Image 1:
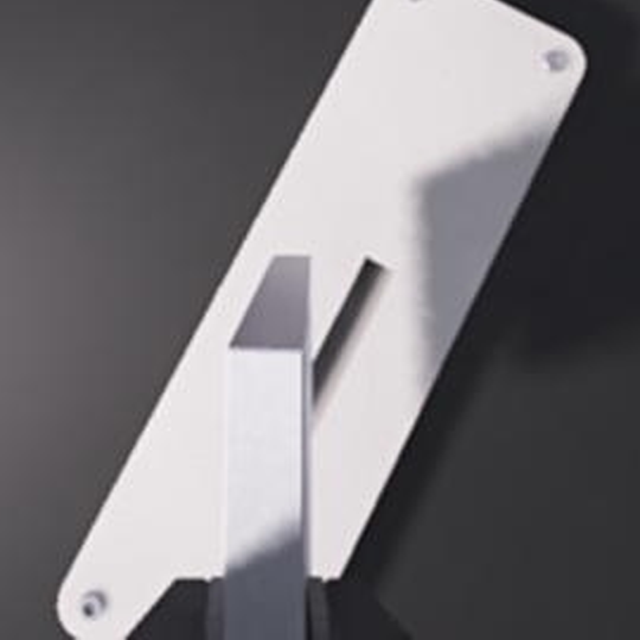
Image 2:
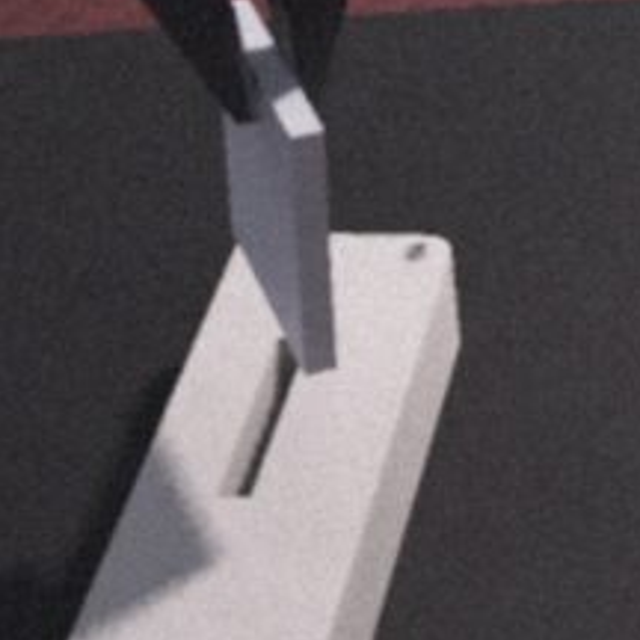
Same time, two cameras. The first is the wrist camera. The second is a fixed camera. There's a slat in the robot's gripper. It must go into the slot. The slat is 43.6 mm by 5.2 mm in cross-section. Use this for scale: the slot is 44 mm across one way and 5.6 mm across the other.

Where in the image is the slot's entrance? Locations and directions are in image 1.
[321, 381]
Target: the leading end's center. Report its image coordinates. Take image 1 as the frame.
[291, 425]
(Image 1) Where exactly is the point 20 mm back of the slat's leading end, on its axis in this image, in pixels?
[283, 509]
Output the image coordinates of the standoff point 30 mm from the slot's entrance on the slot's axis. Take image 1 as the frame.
[333, 475]
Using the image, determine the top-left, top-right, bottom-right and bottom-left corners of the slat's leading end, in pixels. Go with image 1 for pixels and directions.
[273, 254], [311, 254], [311, 612], [270, 609]
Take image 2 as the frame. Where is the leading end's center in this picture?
[283, 299]
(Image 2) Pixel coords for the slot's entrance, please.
[264, 414]
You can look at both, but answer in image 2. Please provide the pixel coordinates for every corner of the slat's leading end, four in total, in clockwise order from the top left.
[232, 233], [263, 227], [337, 370], [304, 377]
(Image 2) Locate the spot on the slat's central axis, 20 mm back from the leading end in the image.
[276, 195]
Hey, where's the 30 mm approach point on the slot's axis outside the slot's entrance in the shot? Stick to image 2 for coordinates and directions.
[243, 263]
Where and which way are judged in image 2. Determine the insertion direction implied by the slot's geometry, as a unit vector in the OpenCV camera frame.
[0.00, 0.86, 0.51]
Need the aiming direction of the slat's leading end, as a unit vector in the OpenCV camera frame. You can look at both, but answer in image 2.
[-0.05, 0.86, 0.51]
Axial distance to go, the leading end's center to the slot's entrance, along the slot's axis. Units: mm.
23 mm
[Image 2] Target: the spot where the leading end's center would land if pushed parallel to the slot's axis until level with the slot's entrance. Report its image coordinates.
[298, 415]
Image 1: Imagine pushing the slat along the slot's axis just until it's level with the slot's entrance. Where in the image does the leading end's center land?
[291, 364]
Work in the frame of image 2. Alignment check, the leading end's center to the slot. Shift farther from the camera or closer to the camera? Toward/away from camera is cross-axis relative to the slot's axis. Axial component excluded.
farther
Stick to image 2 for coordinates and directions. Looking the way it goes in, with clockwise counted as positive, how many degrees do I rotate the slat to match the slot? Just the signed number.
+28
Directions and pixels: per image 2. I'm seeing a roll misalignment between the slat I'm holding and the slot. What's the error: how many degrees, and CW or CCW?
28° CCW
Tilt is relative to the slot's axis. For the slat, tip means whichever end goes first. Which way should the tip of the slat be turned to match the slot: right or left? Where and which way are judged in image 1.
Left
